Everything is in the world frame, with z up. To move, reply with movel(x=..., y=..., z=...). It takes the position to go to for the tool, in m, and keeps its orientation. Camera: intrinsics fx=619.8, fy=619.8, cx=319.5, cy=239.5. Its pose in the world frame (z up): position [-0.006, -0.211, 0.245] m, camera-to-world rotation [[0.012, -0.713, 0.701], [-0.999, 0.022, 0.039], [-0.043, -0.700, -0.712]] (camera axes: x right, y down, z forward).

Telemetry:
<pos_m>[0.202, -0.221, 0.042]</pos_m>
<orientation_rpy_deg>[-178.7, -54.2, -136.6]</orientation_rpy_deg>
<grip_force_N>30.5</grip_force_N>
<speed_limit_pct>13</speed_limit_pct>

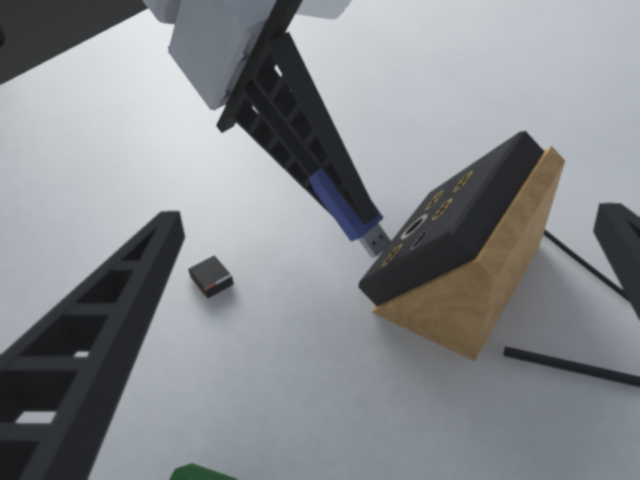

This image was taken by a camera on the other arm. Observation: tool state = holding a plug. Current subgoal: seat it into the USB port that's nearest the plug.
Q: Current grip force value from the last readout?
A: 30.5 N
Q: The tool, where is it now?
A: [0.202, -0.221, 0.042]
